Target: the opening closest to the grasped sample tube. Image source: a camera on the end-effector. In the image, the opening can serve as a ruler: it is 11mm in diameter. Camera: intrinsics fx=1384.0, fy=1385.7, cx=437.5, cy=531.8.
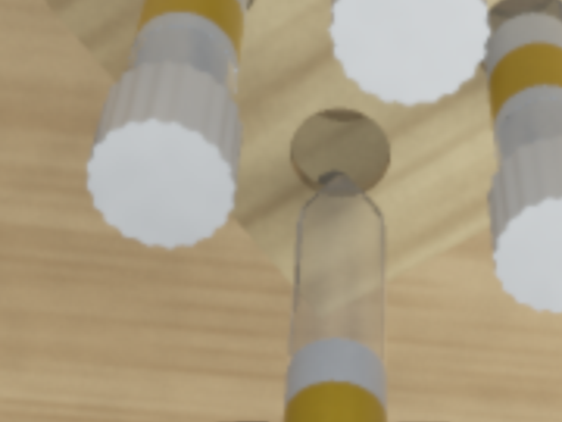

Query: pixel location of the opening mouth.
(340, 154)
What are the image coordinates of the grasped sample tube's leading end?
(342, 183)
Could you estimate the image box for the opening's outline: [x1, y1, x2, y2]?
[289, 108, 390, 197]
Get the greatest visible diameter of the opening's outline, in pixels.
101 px
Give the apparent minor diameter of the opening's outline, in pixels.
89 px
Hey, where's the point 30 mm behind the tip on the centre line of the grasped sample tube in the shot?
(337, 354)
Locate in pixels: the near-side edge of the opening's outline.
(341, 108)
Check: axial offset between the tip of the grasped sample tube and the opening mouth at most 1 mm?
Yes
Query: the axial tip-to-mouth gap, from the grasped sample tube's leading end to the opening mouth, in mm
0 mm
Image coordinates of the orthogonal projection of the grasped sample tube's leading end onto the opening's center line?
(340, 154)
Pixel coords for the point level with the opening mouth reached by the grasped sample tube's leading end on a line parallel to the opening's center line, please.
(342, 183)
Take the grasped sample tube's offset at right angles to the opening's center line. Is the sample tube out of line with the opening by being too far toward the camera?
No
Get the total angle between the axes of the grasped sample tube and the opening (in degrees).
0°
